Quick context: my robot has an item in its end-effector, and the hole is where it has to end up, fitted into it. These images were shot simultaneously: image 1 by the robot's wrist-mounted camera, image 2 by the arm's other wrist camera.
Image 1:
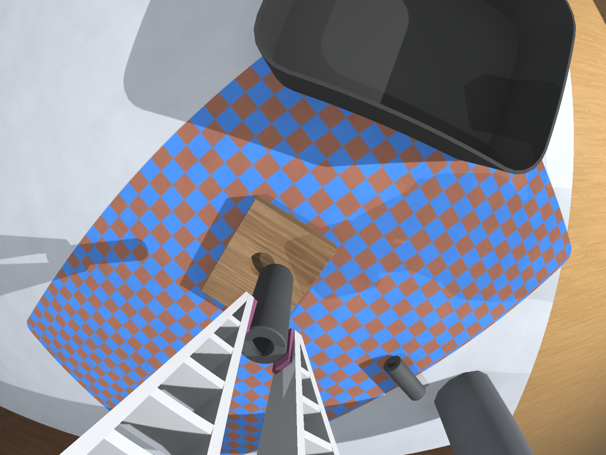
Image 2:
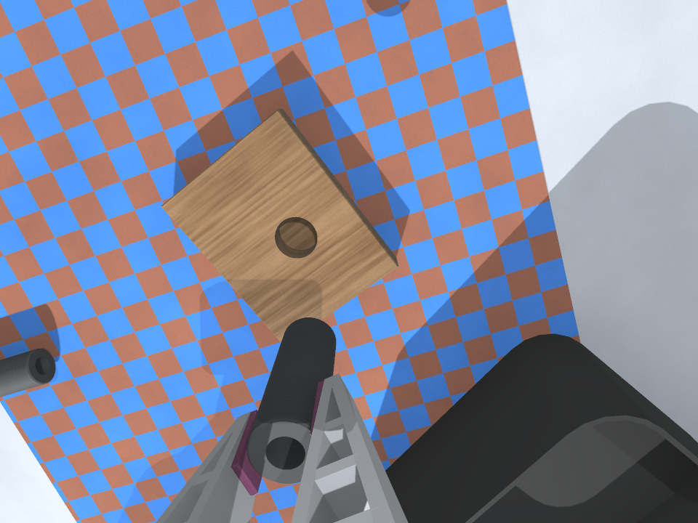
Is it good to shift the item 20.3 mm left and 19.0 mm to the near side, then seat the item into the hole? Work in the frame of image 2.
Yes. It's already straight, so go ahead.
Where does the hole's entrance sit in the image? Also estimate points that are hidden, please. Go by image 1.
(261, 264)
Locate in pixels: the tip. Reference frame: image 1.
(275, 279)
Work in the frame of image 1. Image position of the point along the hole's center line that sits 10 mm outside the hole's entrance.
(260, 269)
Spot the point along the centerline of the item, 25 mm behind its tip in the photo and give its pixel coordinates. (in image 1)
(271, 300)
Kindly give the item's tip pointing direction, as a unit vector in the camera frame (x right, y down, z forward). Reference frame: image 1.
[0.02, -0.29, 0.96]
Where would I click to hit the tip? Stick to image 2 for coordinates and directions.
(309, 341)
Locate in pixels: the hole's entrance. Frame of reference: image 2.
(296, 237)
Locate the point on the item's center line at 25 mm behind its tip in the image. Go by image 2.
(302, 375)
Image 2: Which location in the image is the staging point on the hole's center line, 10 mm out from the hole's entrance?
(293, 243)
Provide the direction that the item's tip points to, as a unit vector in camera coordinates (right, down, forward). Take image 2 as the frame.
[0.02, -0.30, 0.95]
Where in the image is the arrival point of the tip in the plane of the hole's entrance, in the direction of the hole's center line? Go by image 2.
(322, 283)
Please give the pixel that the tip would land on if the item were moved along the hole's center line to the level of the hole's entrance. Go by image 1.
(284, 241)
